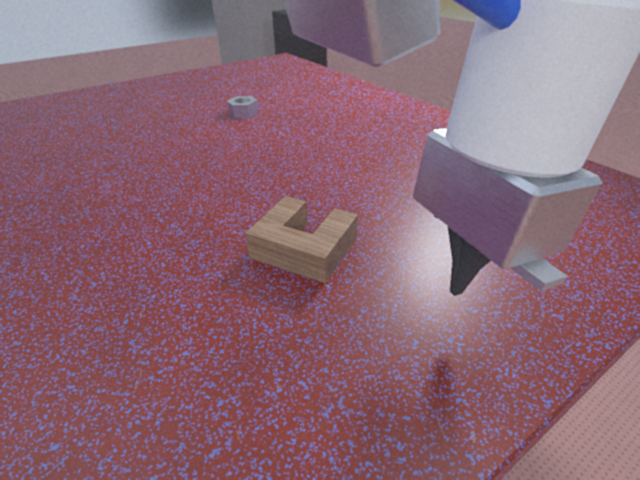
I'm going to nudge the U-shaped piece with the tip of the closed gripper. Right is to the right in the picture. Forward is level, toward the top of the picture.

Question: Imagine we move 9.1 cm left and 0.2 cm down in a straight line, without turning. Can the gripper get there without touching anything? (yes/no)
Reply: yes
